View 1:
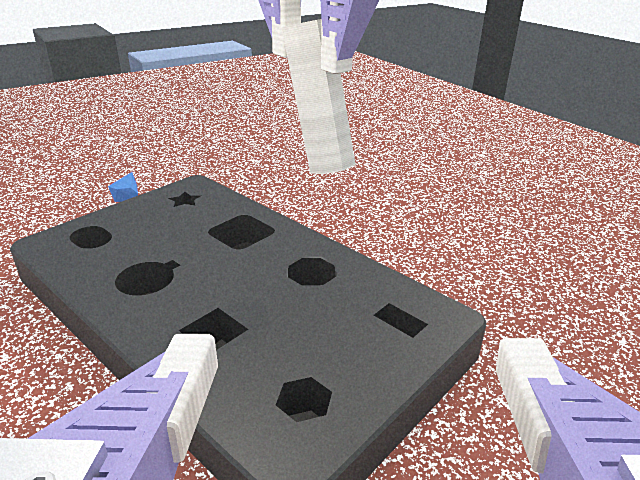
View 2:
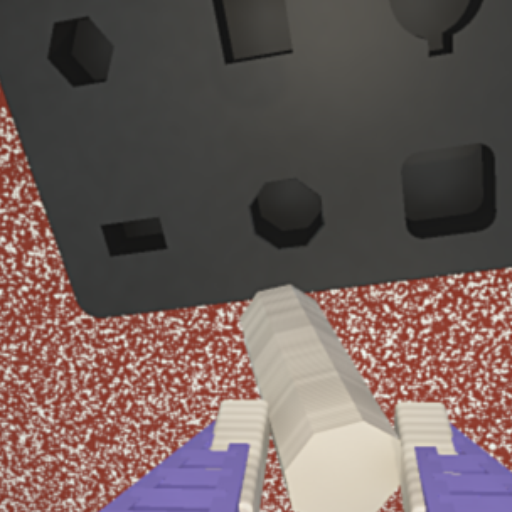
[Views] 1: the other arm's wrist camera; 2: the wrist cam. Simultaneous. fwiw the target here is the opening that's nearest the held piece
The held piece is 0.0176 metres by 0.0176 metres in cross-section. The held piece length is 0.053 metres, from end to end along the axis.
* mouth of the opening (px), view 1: [311, 270]
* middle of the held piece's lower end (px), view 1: [332, 166]
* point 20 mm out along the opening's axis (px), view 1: [312, 229]
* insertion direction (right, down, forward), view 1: [-0.01, 0.85, 0.53]
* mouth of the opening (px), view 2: [286, 215]
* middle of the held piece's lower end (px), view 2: [280, 323]
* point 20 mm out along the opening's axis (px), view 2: [281, 240]
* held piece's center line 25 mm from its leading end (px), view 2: [304, 379]
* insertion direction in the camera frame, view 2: [0.06, -0.43, 0.90]
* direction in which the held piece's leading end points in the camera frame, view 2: [-0.20, -0.38, 0.90]
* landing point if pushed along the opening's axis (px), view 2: [292, 251]
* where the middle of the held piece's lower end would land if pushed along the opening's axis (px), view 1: [329, 259]
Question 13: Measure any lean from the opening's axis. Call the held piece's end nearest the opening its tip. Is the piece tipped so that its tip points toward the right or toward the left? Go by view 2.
Its tip points toward the left.
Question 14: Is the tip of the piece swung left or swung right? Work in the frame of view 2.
It's swung left.
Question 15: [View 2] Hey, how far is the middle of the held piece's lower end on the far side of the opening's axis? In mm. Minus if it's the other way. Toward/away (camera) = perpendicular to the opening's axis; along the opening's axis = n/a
11
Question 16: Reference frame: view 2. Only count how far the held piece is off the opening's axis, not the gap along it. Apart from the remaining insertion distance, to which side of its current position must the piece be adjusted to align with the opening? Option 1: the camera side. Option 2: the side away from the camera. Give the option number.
1
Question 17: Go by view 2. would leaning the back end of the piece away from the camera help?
yes
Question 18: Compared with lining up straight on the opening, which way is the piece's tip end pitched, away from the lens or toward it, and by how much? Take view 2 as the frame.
Away from the lens, 5°
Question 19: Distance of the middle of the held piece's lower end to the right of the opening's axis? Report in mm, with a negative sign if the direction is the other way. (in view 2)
3
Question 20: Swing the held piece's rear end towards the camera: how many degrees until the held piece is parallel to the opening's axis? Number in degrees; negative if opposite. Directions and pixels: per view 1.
10
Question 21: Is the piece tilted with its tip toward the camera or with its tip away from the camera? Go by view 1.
It's tilted 10° with its tip toward the camera.
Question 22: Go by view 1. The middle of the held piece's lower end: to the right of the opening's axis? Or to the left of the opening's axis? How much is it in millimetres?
right, 8 mm
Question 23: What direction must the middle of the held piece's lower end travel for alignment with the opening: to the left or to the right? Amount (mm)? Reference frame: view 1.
left, 8 mm
